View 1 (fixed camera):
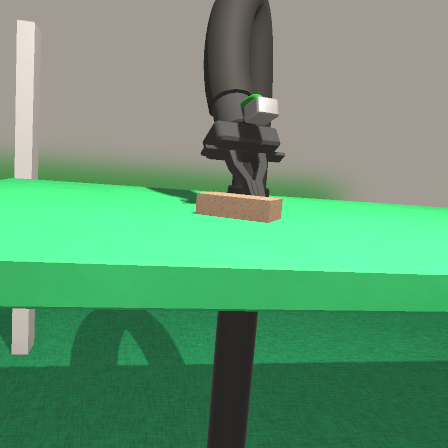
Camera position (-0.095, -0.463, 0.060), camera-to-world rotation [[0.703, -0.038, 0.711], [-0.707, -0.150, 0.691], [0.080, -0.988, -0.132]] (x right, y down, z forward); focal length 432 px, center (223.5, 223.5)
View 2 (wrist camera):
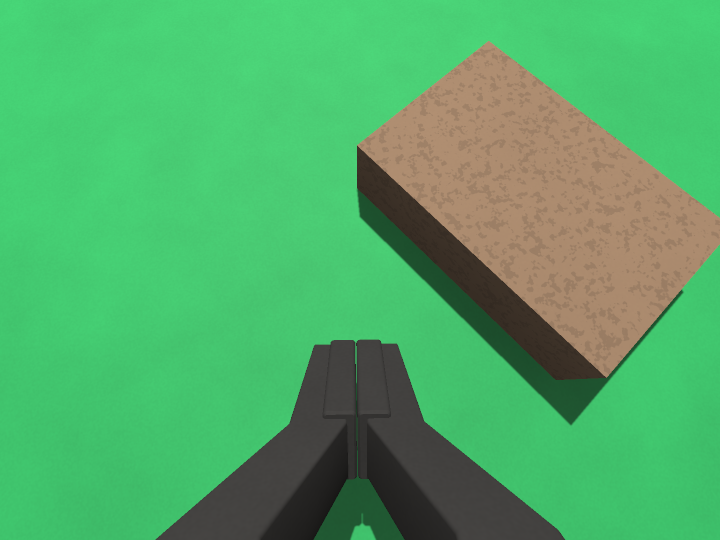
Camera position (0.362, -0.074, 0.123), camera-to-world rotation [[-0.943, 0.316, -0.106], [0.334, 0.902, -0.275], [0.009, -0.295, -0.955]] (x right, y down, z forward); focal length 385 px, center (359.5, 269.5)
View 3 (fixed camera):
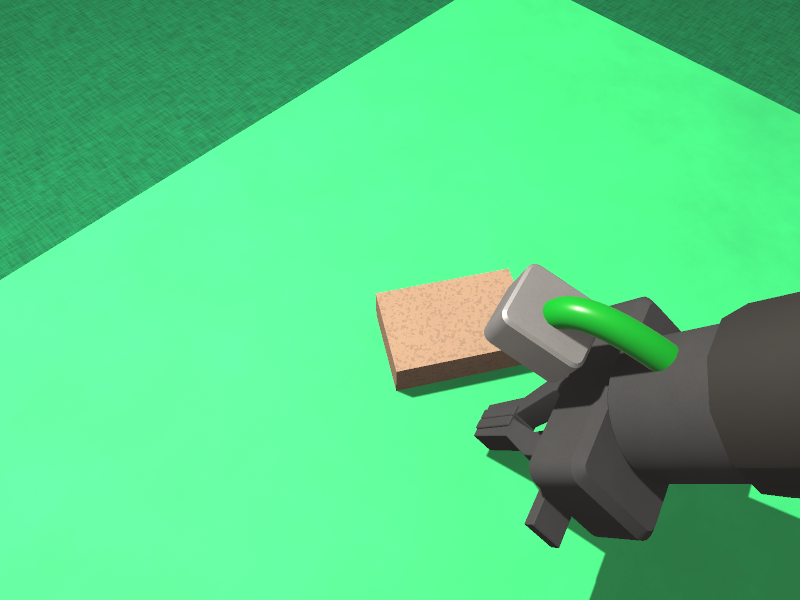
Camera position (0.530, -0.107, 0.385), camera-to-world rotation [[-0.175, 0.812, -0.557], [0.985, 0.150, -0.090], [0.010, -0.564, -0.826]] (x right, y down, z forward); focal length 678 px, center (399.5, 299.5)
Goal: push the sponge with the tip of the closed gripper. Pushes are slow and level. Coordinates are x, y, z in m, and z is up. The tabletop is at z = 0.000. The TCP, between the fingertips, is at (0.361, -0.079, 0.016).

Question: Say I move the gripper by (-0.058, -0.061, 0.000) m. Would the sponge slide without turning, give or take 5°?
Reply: No
